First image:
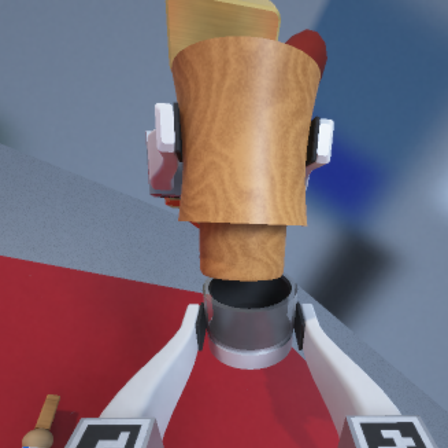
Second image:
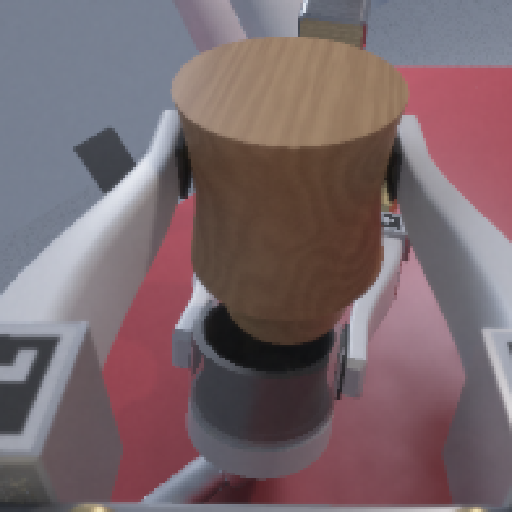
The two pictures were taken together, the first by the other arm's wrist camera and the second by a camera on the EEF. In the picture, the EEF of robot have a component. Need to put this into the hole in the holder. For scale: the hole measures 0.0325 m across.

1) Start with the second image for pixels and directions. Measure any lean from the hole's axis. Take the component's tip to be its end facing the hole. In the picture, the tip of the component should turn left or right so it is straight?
left

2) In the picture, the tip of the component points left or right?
right

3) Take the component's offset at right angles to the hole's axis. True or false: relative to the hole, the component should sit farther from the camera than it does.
False

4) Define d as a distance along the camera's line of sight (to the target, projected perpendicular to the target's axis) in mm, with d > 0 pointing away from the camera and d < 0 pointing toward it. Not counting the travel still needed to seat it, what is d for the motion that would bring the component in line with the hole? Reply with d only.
-4

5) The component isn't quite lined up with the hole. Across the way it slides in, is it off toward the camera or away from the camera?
away

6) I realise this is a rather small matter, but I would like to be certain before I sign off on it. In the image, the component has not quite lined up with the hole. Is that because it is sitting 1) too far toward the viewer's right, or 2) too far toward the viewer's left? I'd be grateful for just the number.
1

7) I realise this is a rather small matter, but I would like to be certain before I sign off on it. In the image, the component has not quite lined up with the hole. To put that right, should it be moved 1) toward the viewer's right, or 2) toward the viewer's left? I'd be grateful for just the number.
2

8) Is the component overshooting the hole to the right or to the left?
right

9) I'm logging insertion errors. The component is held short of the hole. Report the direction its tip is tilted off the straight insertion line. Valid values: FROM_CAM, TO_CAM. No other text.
FROM_CAM

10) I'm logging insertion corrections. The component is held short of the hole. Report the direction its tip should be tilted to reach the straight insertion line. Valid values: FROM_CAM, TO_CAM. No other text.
TO_CAM

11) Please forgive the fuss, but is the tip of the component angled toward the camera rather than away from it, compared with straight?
No
